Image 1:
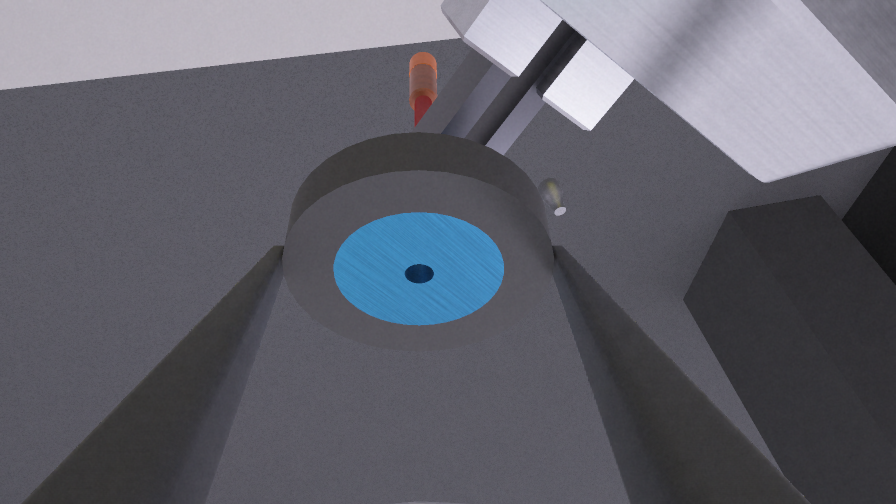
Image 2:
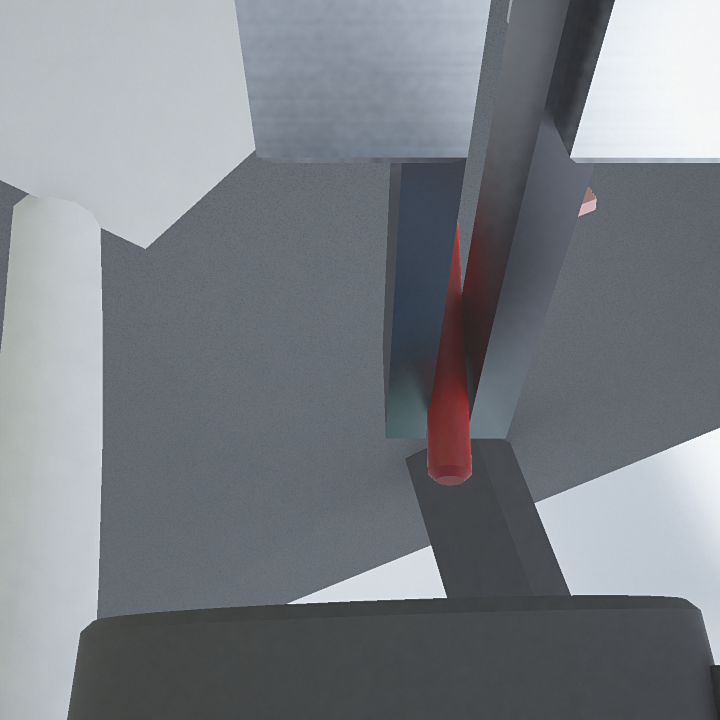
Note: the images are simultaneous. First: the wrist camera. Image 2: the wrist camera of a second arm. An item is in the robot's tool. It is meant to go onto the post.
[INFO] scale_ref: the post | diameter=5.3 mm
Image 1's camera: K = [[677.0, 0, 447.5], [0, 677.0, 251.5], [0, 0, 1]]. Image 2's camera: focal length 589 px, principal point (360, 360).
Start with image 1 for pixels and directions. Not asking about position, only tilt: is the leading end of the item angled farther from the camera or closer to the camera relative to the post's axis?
closer

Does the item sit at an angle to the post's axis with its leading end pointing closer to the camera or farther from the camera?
closer

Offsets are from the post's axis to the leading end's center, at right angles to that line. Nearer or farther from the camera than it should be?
nearer

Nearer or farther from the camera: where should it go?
farther
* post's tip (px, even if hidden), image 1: (424, 227)
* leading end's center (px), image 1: (419, 233)
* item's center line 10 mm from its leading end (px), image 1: (419, 269)
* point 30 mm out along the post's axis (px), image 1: (425, 318)
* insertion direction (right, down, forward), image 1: [-0.03, -0.64, 0.77]
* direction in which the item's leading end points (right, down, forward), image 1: [-0.03, -0.73, 0.68]
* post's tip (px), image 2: (450, 480)
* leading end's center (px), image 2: (386, 614)
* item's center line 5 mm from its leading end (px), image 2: (389, 674)
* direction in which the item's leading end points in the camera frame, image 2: [-0.03, -0.90, 0.42]
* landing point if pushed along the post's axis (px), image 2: (389, 452)
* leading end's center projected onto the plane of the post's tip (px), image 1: (419, 188)

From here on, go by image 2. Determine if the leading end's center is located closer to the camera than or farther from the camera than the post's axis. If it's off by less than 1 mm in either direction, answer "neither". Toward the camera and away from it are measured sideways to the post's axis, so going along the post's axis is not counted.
closer

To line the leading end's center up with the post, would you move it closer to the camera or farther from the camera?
farther
